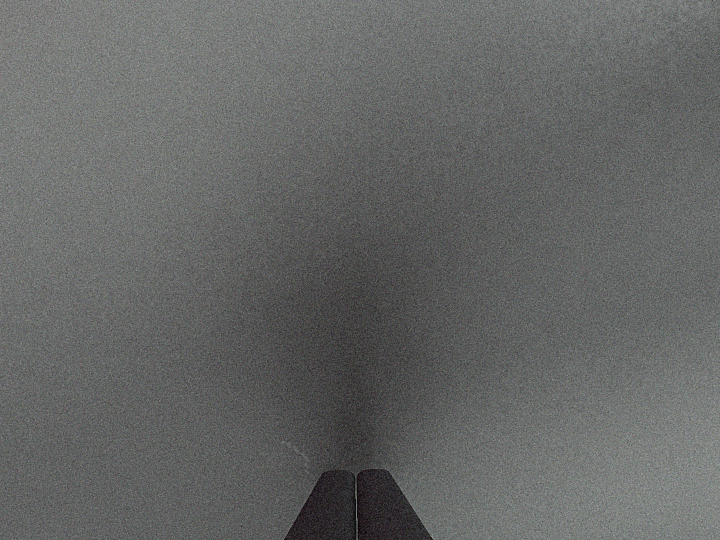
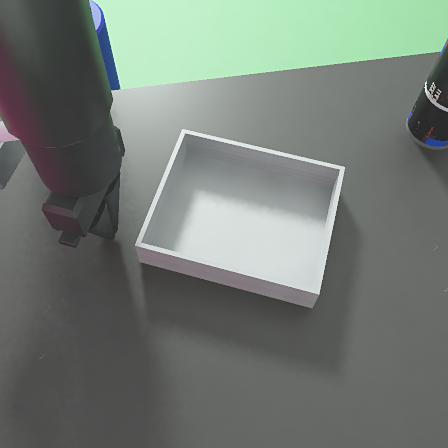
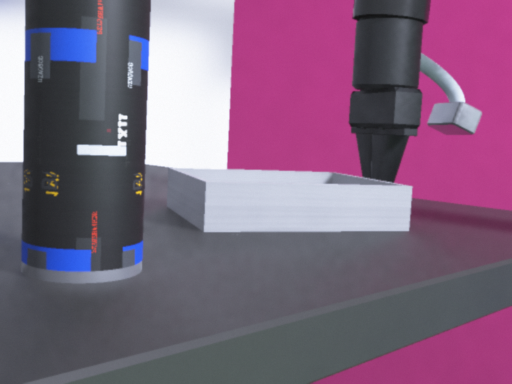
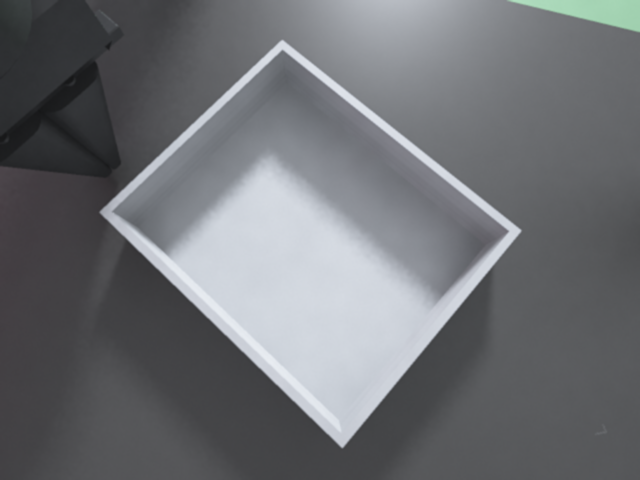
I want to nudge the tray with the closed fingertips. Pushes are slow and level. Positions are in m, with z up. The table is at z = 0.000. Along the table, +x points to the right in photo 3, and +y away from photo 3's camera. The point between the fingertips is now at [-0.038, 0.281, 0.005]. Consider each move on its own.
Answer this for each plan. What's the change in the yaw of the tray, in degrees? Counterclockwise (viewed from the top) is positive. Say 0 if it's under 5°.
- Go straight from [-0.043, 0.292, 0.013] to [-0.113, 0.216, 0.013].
0
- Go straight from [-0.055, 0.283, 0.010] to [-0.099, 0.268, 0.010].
10
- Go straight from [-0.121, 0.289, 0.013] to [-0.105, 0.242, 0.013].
-15
